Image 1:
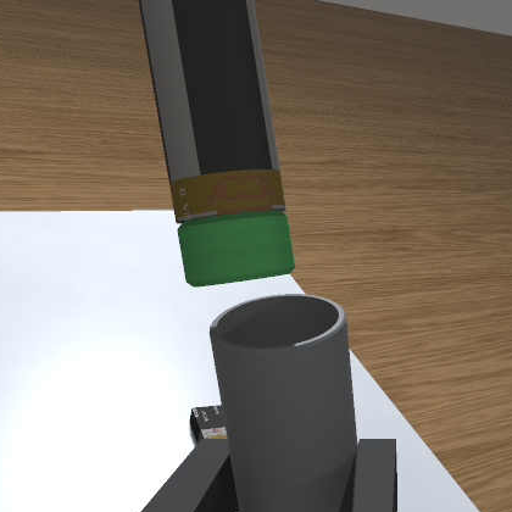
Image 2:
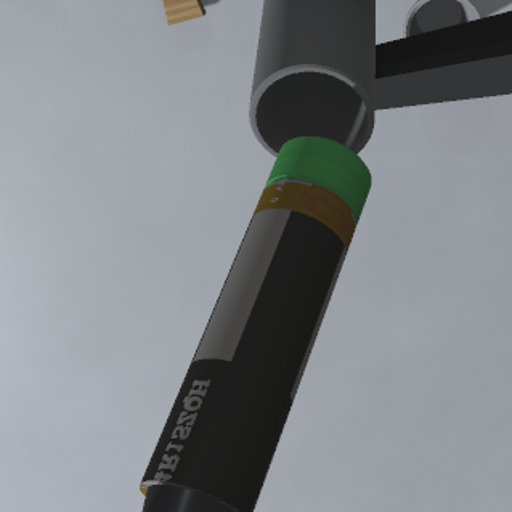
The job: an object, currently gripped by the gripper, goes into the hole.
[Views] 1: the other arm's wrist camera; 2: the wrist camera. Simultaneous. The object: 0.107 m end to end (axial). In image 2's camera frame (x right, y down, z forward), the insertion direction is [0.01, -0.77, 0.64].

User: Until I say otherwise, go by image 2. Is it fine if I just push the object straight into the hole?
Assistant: No. Tilt the object's back end 15 degrees to the right and 14 degrees toward the viewer, pivoting on its leading end. Move the object 3.3 mm to the left and 3.8 mm toward the viewer. Then slide it straight in.
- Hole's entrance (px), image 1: [278, 319]
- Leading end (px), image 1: [242, 280]
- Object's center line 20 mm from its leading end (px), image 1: [223, 160]
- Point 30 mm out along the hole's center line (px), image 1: [256, 147]
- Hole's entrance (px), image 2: [311, 120]
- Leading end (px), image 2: [326, 165]
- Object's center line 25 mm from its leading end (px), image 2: [283, 277]
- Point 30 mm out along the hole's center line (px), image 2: [303, 231]
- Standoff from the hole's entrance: 8.1 mm
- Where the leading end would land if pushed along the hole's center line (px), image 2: [328, 138]
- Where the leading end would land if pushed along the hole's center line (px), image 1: [249, 324]
